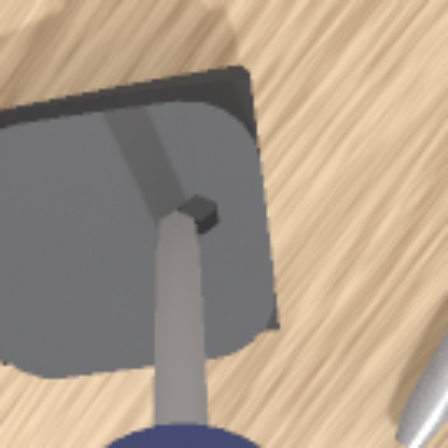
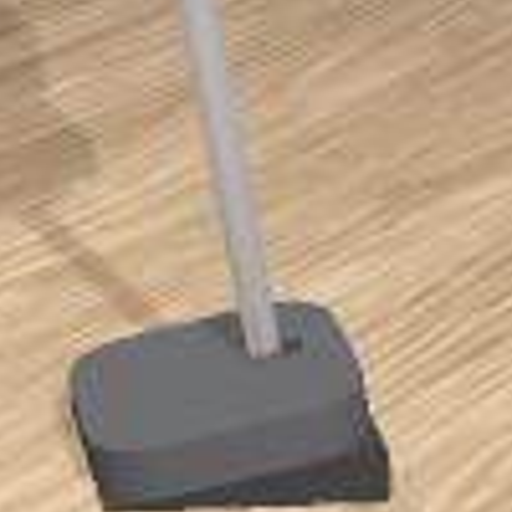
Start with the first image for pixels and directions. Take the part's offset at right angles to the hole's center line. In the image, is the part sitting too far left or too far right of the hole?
Left
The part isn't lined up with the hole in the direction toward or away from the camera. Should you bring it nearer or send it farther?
Nearer
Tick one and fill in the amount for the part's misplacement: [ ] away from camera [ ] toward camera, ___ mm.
Away from camera, 2 mm
